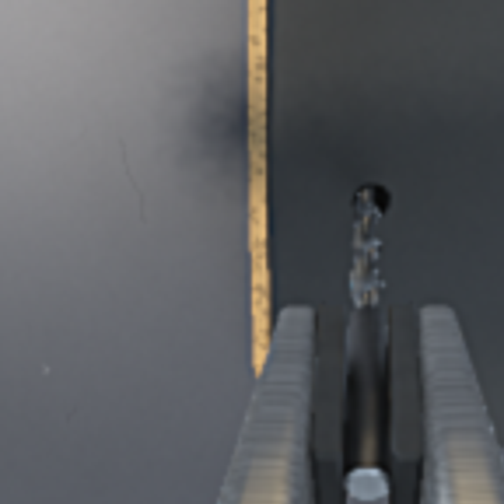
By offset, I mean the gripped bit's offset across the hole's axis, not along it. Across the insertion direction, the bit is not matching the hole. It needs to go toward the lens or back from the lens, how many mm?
Back from the lens, 1 mm.
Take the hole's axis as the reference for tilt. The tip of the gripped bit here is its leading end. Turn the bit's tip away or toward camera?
toward
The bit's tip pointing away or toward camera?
away
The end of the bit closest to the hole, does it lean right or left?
It leans right.
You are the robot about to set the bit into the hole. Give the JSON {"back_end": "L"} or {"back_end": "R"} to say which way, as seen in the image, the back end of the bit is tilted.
{"back_end": "L"}
